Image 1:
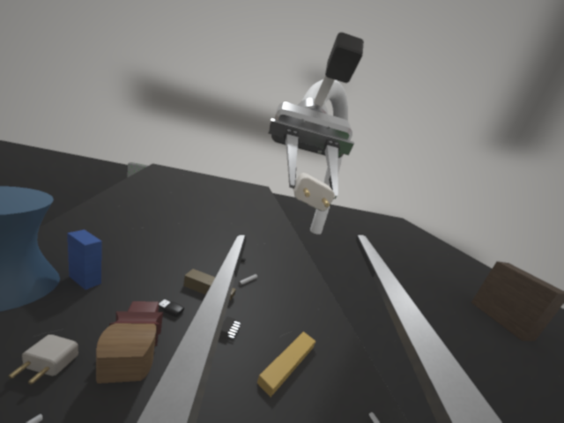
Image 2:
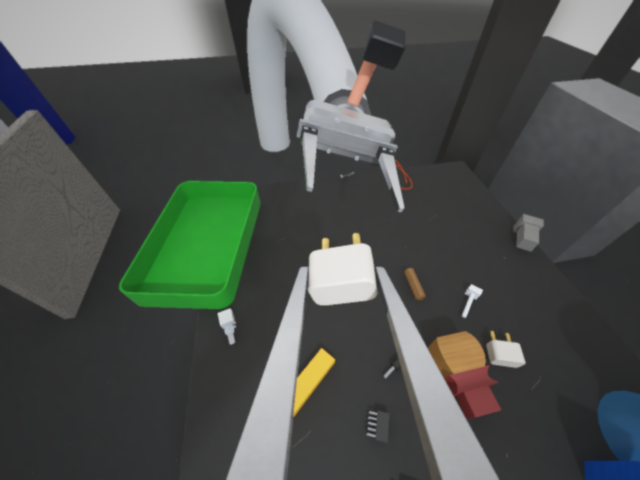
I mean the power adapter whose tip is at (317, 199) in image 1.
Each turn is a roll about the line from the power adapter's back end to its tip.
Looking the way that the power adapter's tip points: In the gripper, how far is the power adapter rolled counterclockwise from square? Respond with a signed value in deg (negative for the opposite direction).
14
